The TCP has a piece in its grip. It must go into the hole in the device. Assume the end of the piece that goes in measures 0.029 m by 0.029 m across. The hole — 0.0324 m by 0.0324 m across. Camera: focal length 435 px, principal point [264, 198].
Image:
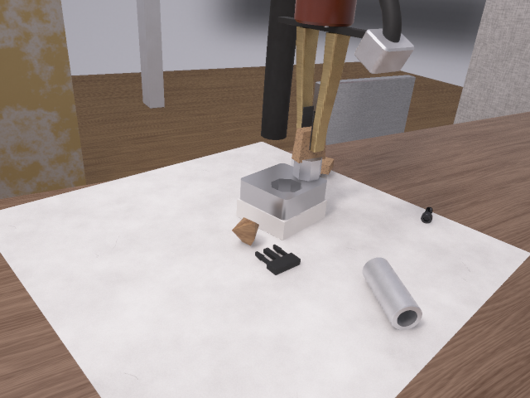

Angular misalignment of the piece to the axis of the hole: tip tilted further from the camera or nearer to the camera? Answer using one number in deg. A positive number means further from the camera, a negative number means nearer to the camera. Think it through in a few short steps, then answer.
If it were straight, the piece would be seen about 67° from end-on
It's seen about 66° from end-on
Its top leans 67 - 66 = 1° nearer to the camera, so its tip points further from the camera
So: +1

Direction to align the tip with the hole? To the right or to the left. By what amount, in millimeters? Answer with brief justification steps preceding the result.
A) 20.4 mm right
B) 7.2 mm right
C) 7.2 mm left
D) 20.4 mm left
Tip at [306, 175], hole at [286, 185]
Gap along the axis ≈ 1.5 mm
Pushed straight in, it lands at [306, 176]
Its miss has a component of 18.8 px to the right
Scale that way ≈ 0.92 px/mm
Offset = 18.8 / 0.92 = 20.4 mm
So: D

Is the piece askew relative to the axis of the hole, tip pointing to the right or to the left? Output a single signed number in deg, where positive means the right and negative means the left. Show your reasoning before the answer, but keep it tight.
Tip at [306, 175]
20 mm back along its center line: [308, 158]
If it were straight, that would be at [308, 158]
The difference has a component of 0.0 px to the left
At about 0.92 px/mm, that's 0.0 / 0.92 = 0.0 mm
Its top leans asin(0.0 / 20) = 0° that way
So: 0
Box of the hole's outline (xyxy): [271, 178, 302, 192]
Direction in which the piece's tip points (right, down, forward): [-0.06, 0.89, 0.46]
